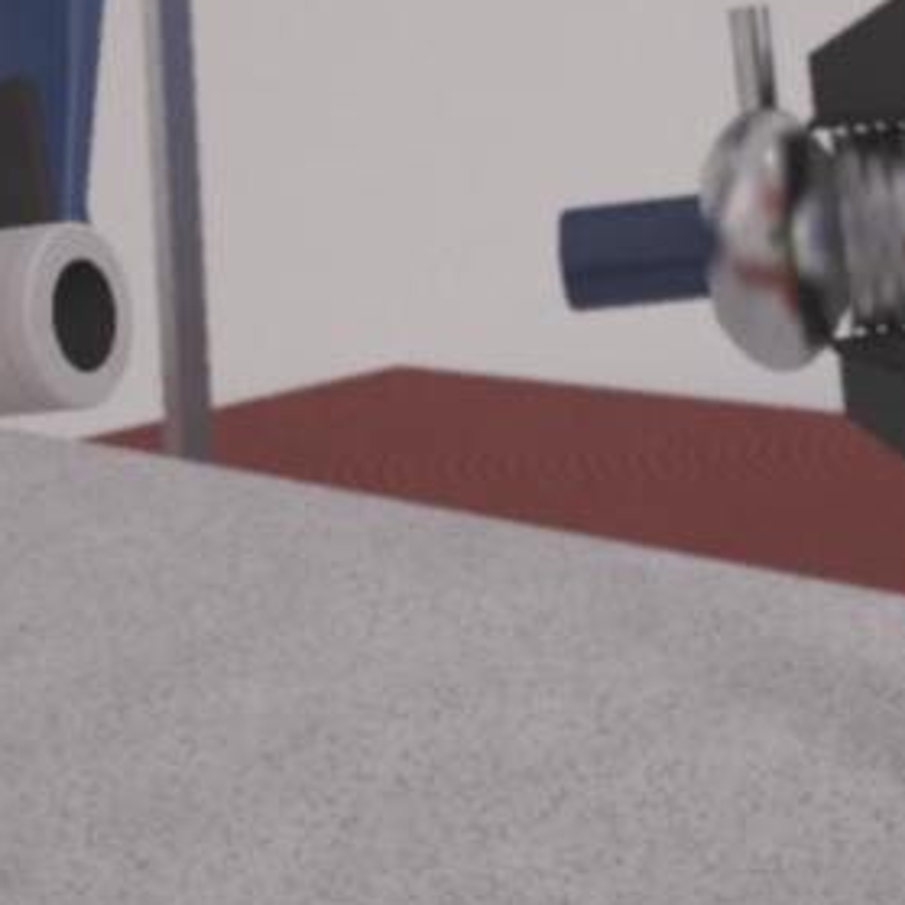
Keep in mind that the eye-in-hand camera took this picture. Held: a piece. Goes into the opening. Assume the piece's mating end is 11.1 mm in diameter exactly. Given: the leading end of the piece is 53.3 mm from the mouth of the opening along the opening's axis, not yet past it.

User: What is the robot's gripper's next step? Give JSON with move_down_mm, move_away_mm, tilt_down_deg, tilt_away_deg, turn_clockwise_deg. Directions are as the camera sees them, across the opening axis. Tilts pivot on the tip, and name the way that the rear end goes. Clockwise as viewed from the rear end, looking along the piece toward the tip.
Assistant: {"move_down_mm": 0.5, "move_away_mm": 0.0, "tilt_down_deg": 0, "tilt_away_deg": 0, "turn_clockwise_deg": 0}
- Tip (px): (567, 260)
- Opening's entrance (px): (85, 314)
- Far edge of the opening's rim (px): (116, 311)
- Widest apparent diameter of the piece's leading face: 100 px
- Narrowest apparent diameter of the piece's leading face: 18 px
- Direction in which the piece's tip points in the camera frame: [-0.99, 0.11, 0.09]
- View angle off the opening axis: 59°
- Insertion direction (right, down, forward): [-0.99, 0.10, 0.10]
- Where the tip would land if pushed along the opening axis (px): (85, 310)
